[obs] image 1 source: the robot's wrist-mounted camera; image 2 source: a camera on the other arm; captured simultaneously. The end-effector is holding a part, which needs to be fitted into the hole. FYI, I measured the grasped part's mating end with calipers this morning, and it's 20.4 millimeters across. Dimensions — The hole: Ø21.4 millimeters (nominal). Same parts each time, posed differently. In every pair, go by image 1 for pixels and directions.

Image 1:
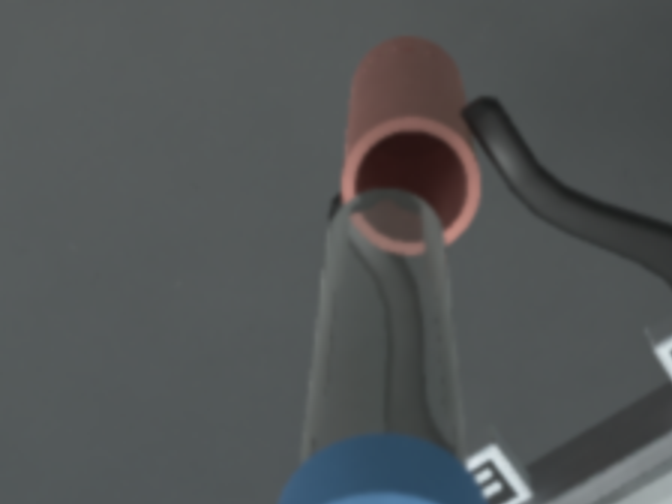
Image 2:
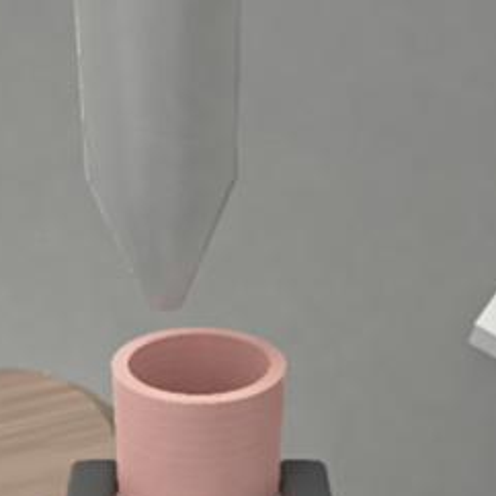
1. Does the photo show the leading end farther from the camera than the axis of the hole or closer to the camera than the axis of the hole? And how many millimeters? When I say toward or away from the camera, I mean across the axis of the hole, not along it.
2 mm farther
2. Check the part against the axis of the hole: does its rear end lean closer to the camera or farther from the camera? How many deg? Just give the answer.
0°
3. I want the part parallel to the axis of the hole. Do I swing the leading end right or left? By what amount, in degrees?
0°
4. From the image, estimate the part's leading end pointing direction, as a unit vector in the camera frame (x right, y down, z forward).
[-0.01, -0.52, 0.85]

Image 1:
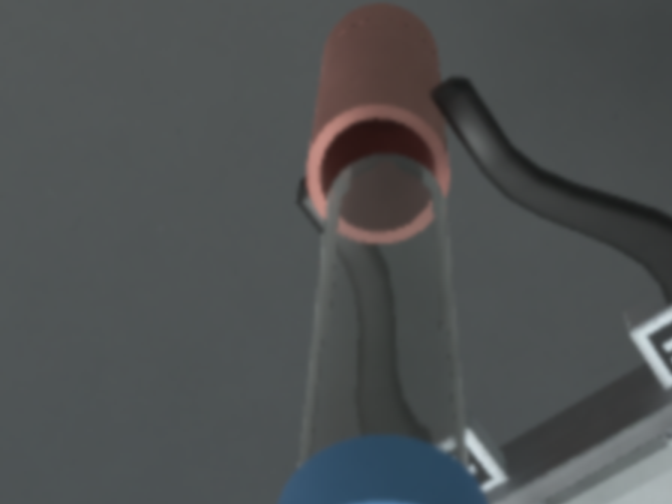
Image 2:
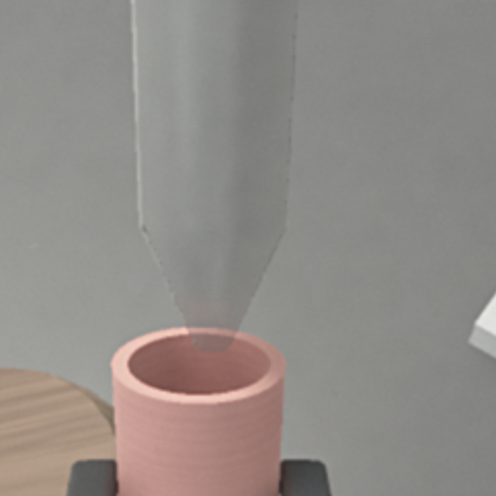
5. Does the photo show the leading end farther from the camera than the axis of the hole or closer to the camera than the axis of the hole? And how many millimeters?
1 mm closer
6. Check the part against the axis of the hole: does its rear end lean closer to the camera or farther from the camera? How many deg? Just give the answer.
0°
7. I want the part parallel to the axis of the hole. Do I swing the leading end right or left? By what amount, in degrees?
0°
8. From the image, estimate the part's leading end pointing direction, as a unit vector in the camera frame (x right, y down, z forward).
[-0.01, -0.57, 0.82]
